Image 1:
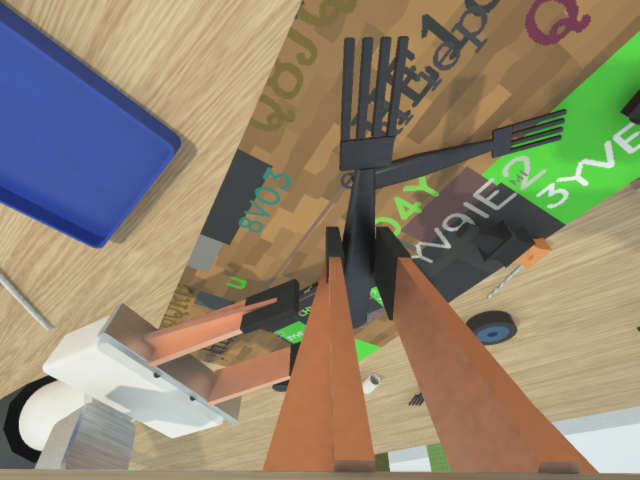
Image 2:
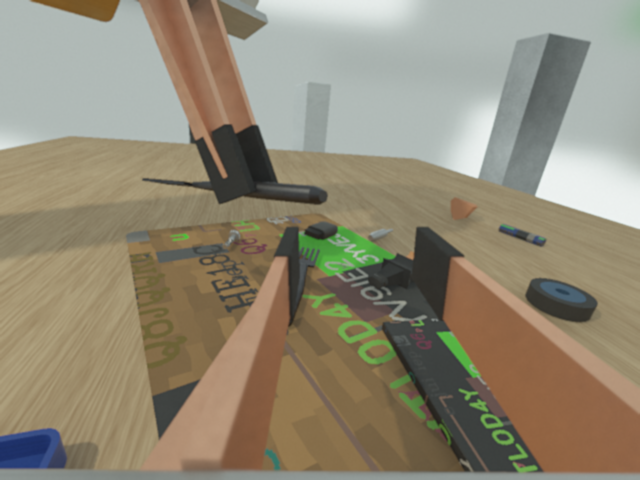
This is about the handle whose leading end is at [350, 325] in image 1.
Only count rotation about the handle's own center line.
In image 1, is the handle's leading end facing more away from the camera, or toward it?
away

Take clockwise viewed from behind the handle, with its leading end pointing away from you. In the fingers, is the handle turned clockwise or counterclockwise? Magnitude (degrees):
16° counterclockwise

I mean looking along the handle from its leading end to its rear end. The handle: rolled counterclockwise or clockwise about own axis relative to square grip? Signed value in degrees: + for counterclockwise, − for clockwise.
-16

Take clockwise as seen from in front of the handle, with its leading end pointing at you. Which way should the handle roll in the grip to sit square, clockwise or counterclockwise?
counterclockwise
